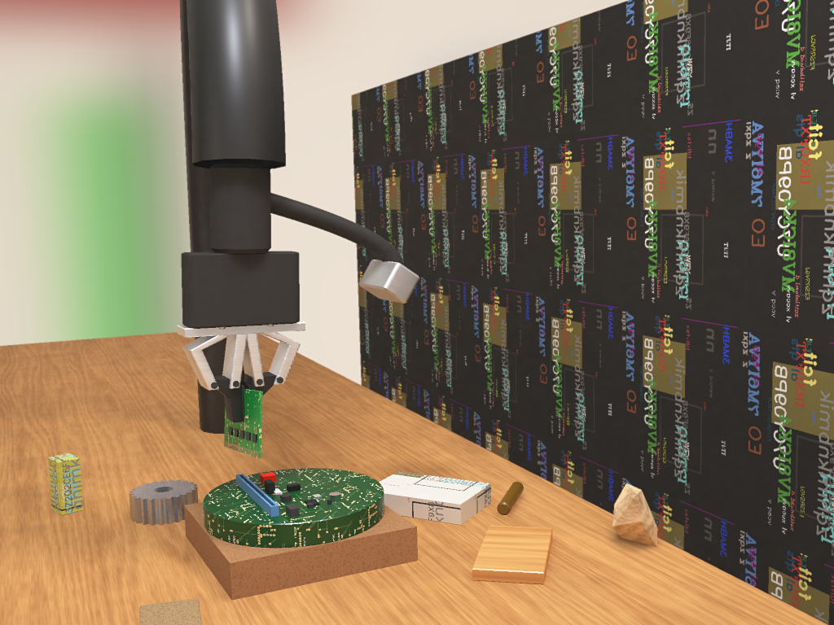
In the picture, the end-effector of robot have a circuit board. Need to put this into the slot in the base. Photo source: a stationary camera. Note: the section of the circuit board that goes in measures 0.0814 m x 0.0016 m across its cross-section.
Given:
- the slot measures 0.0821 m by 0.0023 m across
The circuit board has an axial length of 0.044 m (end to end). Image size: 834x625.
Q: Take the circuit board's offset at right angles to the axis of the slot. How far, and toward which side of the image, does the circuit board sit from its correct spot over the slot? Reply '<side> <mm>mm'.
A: left 8.9mm
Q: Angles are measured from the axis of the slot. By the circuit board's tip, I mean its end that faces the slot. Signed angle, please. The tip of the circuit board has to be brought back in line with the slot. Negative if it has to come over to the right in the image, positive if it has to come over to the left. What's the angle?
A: -4°
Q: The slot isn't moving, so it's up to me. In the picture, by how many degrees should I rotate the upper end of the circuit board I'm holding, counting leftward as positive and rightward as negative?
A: 4°
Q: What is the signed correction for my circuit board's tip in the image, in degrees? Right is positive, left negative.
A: 4°
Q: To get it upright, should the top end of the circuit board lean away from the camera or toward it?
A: toward
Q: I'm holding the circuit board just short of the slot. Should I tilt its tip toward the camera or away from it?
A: Away from the camera.
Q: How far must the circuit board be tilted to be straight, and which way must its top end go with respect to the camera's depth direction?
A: 9 degrees, top end toward the camera
